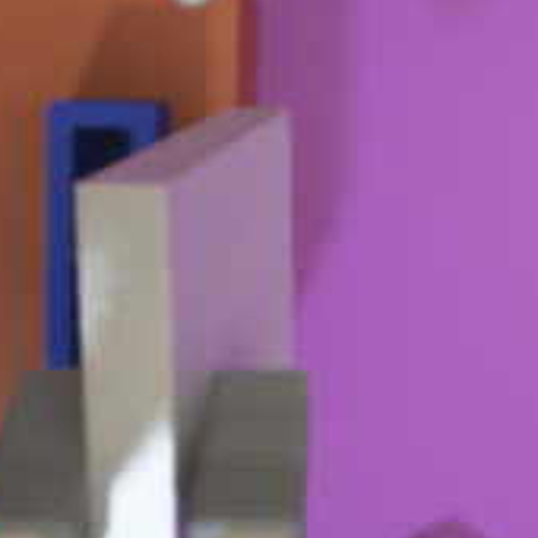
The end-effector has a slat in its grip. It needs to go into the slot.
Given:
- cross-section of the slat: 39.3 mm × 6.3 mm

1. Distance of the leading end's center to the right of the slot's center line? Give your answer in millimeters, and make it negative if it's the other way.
+20
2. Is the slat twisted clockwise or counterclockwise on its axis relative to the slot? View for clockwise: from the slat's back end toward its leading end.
Counterclockwise
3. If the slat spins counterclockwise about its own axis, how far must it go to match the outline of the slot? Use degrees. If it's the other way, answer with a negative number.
-2
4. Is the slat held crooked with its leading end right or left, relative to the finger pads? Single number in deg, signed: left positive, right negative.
-6
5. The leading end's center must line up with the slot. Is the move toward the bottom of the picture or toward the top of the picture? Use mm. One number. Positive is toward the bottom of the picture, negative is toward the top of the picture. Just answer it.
+3
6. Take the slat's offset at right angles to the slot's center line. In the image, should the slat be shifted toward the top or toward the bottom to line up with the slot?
Toward the bottom
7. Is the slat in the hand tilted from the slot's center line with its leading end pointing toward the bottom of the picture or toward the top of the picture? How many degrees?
Up, 3°
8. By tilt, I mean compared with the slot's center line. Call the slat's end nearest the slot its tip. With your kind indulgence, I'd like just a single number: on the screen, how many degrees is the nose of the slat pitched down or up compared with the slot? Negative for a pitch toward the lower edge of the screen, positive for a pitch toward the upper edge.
+3°
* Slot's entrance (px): [99, 300]
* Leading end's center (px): [263, 290]
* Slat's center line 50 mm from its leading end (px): [153, 433]
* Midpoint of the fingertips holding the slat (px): [166, 403]
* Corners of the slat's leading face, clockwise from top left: [231, 107], [290, 107], [294, 464], [238, 463]
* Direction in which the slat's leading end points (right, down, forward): [0.10, -0.20, 0.97]
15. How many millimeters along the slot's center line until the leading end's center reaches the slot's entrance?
Unclear when looking along the axis: probably 1 to 19 mm. A look from the side would help.
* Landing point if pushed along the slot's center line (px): [269, 276]
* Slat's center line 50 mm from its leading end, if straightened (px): [220, 397]
